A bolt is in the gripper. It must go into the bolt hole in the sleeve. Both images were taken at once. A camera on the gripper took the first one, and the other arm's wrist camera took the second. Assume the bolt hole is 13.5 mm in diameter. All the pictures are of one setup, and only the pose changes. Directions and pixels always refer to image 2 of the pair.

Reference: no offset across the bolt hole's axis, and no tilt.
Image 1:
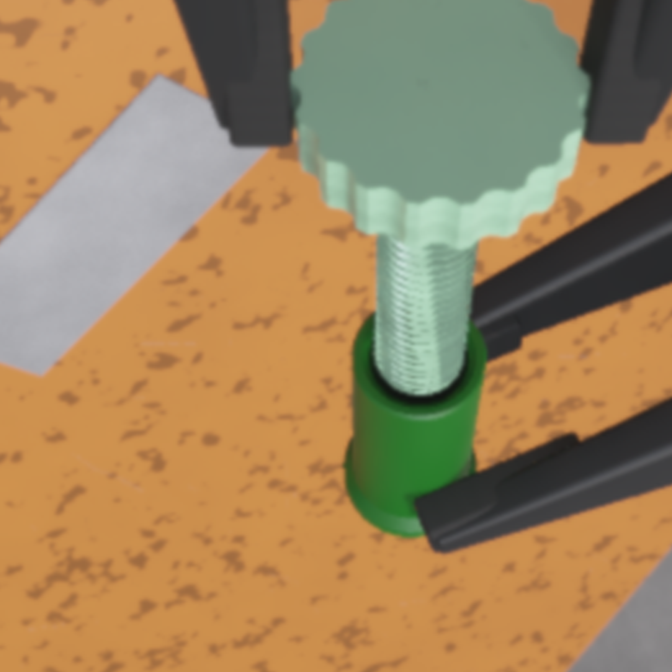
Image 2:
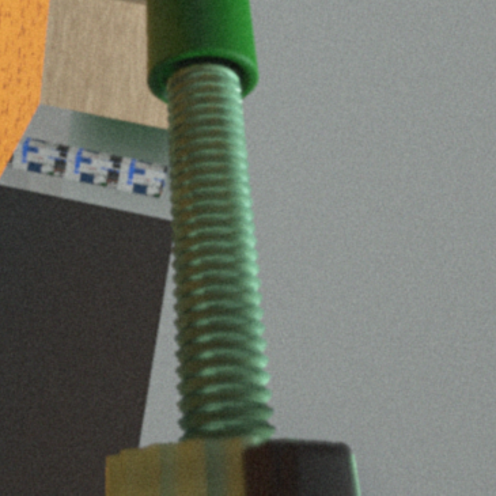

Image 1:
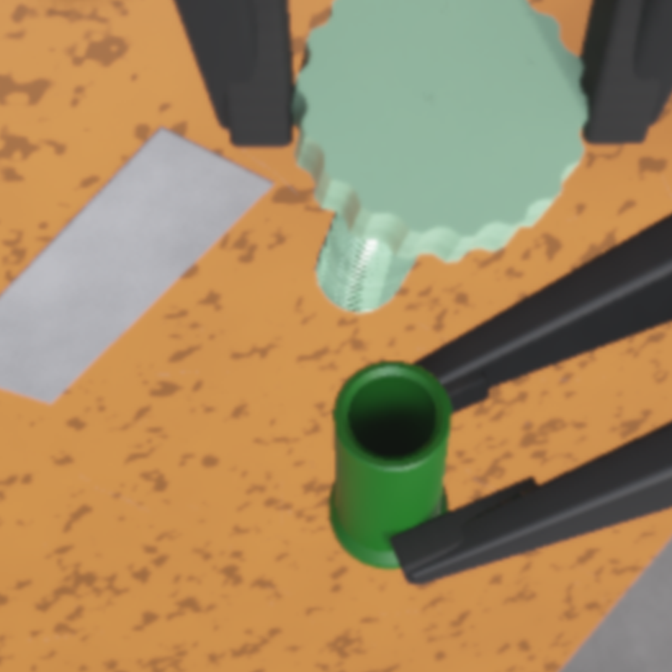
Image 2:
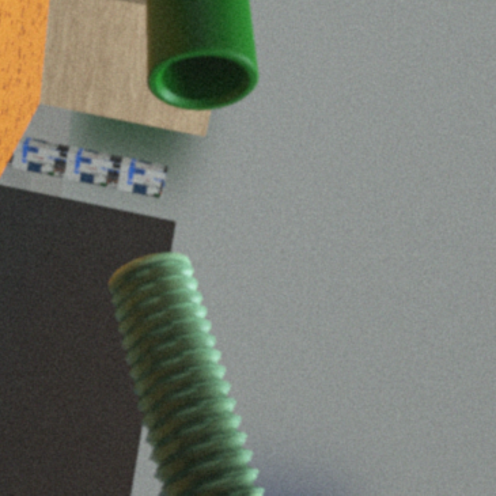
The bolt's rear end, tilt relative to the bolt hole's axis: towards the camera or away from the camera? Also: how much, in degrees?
towards, 2°
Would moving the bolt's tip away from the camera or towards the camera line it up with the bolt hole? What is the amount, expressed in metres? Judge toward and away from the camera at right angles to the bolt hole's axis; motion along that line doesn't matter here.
towards, 0.002 m

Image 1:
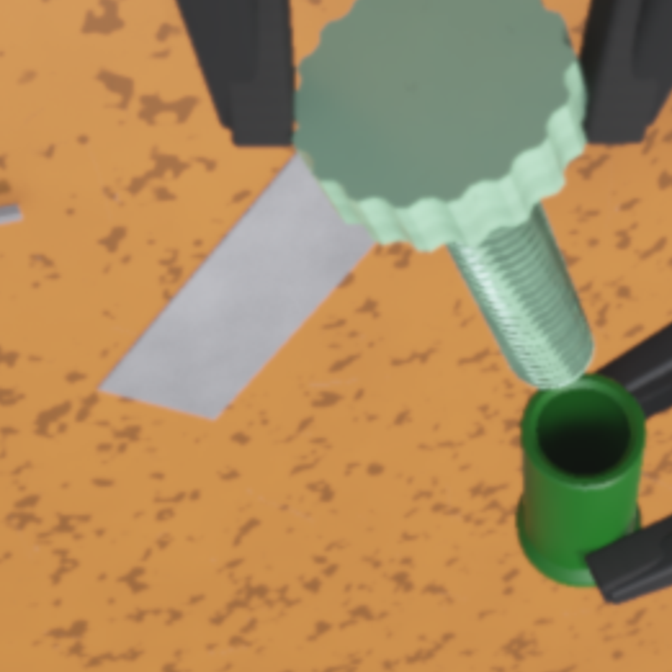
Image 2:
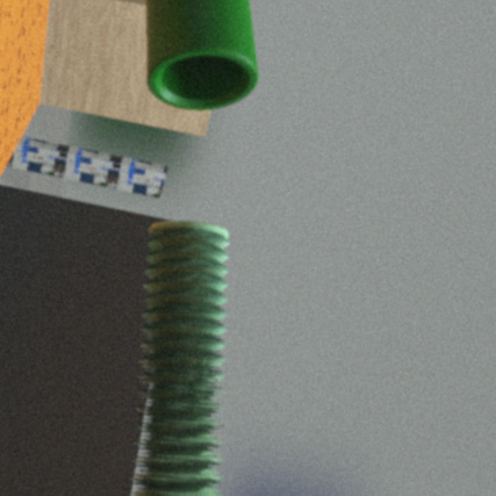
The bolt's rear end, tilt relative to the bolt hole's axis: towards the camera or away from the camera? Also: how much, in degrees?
away, 10°
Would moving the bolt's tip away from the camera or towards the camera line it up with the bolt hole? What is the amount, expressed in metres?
towards, 0.003 m

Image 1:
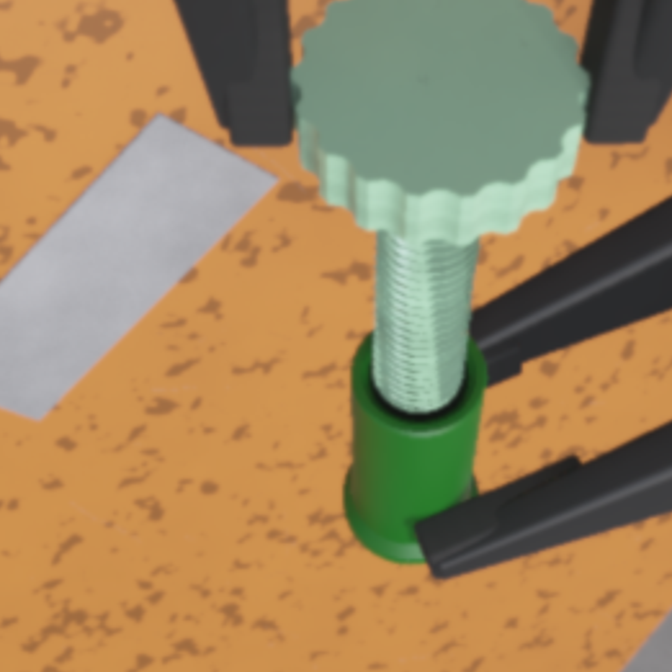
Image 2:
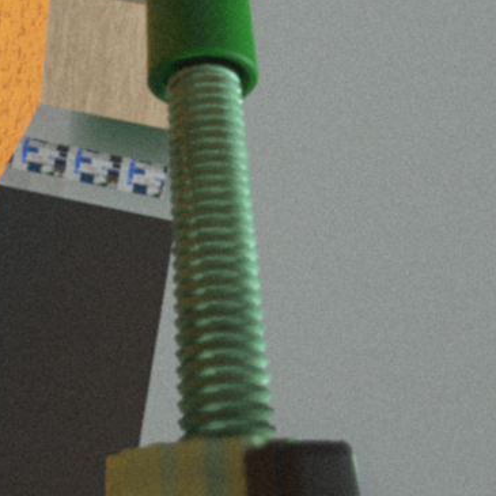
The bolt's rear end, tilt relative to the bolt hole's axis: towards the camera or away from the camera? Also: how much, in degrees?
0°
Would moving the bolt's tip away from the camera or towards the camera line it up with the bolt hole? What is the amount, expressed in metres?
0.000 m
